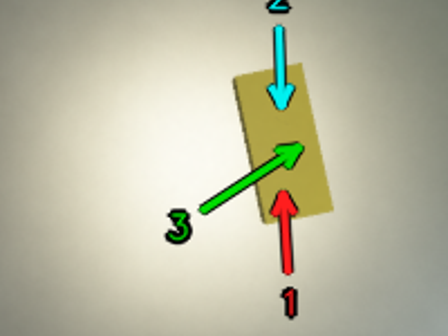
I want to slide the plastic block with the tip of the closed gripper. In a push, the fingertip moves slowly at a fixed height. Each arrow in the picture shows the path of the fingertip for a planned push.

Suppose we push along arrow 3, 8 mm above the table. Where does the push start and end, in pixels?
From (203, 209) to (298, 148)

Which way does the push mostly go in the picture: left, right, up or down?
right

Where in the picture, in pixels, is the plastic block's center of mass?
(281, 143)

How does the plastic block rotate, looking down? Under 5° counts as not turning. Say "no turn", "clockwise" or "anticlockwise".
anticlockwise
